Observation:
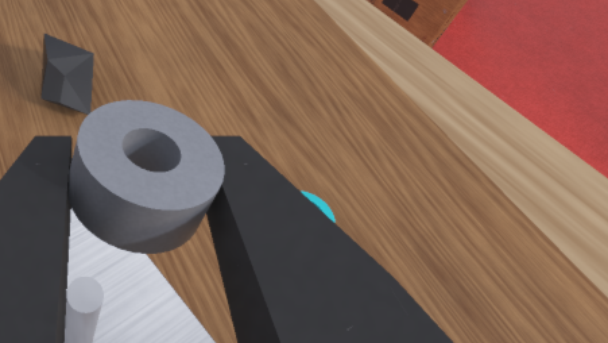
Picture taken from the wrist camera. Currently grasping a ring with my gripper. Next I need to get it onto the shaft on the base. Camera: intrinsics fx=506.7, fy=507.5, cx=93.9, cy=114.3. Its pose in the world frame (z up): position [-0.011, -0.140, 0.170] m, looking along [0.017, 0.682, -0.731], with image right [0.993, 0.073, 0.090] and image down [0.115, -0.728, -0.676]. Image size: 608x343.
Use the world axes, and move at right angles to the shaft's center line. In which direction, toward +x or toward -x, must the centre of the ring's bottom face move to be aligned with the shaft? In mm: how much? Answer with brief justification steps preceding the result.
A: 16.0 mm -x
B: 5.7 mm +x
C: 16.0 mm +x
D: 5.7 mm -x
Move to the right ≈ -5.6 mm, along [0.99, -0.14, 0.00]
Move away from the viewer ≈ -1.0 mm, along [0.14, 0.99, 0.00]
x: -5.6 × 0.99 + -1.0 × 0.14 = -5.7 mm
Answer: D
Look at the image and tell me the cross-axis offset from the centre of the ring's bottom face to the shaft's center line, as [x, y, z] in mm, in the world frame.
[-5.7, -0.2, 0.0]
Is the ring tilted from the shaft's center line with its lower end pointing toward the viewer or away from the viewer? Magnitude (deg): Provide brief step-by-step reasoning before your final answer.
Lower end at (134, 194)
10 mm back along its center line: (148, 157)
If it were straight, that would be at (143, 161)
The difference has a component of 5.6 px away from the viewer
At about 4.54 px/mm, that's 5.6 / 4.54 = 1.2 mm
Its back end leans asin(1.2 / 10) = 7° that way, so its lower end points toward the viewer
Answer: toward, 7°
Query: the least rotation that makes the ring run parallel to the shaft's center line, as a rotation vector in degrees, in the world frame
[6, -5, 0]
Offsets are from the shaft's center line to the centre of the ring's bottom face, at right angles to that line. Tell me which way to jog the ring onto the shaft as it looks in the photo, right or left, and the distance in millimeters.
Left, 5.6 millimeters
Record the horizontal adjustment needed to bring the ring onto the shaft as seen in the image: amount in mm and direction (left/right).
5.6 mm left
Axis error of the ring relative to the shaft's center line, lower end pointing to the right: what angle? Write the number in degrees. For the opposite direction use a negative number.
-4
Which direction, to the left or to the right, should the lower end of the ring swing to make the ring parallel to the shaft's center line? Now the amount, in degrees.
right, 4°
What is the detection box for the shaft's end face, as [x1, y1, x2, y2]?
[66, 276, 103, 312]
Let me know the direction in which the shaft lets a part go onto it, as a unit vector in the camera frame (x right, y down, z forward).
[-0.09, 0.68, 0.73]
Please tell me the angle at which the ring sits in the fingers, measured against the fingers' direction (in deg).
81°
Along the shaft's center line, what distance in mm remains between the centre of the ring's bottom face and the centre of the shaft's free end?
45.1 mm
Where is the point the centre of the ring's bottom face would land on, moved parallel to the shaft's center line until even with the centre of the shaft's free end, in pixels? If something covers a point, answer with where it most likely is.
(107, 295)
